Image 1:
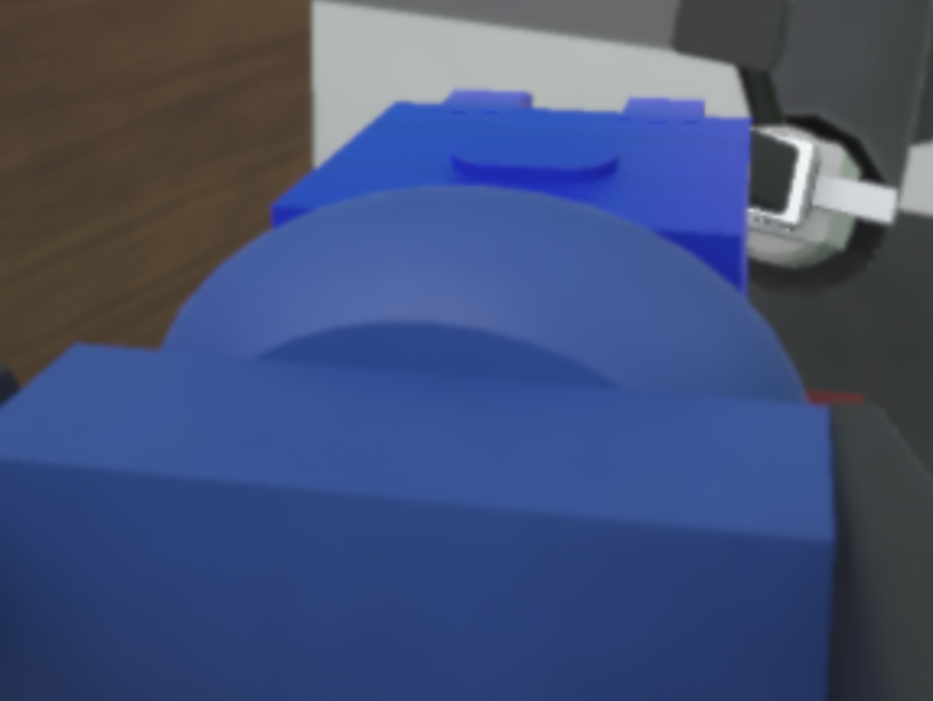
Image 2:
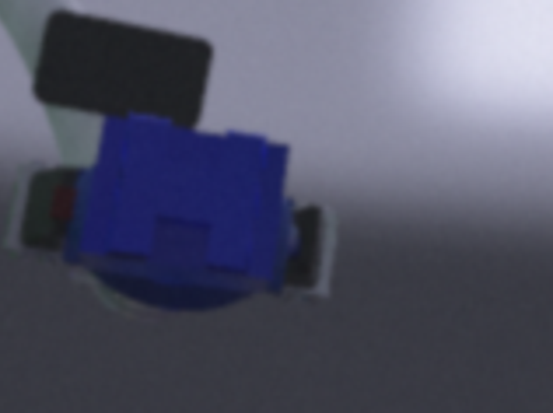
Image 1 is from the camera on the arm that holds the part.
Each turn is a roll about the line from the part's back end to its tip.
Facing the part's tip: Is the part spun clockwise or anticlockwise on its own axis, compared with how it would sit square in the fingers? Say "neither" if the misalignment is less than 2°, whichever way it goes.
neither
